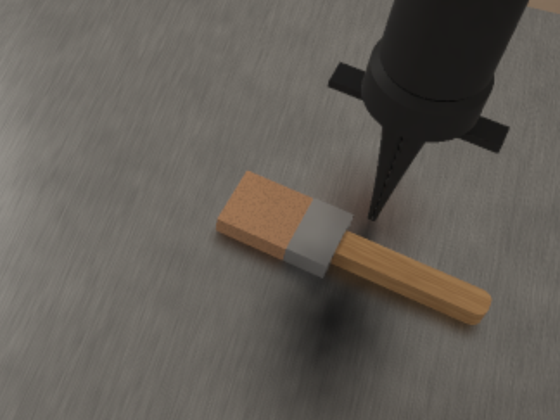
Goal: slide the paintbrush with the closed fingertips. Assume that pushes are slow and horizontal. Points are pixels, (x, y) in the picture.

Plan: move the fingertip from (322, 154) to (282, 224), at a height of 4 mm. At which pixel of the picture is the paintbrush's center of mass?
(332, 243)

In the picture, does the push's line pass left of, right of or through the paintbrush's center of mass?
Left of it

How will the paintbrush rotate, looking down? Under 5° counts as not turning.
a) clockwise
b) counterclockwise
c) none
b
